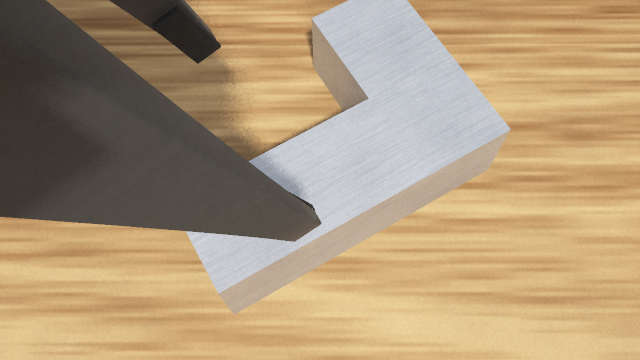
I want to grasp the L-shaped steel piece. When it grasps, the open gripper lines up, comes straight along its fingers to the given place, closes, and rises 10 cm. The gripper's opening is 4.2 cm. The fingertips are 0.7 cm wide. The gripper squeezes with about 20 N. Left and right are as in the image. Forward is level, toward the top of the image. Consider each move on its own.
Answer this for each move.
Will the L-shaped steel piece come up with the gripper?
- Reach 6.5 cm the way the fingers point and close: Yes.
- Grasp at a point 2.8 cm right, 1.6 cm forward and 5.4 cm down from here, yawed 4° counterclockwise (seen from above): Yes.
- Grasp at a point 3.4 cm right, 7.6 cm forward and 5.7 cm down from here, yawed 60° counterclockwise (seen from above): No.
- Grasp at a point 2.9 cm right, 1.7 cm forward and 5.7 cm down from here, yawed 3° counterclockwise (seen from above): Yes.
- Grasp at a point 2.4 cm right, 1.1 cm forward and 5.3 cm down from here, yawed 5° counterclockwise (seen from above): Yes.
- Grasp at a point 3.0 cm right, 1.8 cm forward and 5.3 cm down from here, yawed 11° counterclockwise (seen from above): Yes.
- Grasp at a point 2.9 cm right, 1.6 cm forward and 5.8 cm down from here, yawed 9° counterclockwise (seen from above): Yes.
